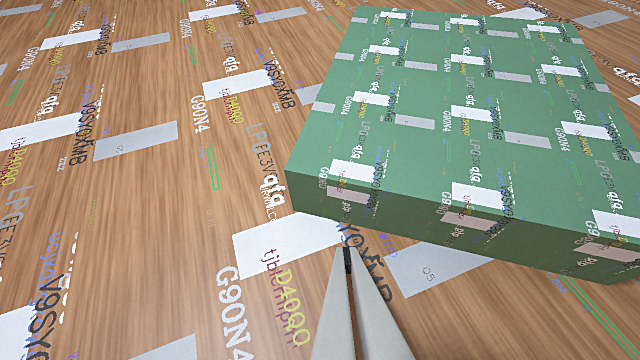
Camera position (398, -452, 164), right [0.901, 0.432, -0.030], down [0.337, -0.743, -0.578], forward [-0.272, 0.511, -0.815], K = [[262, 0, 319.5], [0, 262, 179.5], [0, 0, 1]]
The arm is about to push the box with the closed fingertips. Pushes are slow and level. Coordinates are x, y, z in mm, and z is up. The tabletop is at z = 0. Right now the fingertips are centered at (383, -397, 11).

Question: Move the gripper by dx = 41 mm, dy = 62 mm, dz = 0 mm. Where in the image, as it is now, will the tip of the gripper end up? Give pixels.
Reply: (437, 195)

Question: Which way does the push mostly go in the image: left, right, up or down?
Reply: right

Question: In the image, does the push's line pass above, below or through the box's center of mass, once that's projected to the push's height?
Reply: Below it

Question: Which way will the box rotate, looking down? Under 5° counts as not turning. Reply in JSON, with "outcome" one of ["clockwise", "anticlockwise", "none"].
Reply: {"outcome": "anticlockwise"}

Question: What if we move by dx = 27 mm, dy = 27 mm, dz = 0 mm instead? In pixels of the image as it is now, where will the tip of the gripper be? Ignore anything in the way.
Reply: (402, 230)

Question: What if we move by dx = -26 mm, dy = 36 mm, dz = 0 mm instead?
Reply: (331, 190)
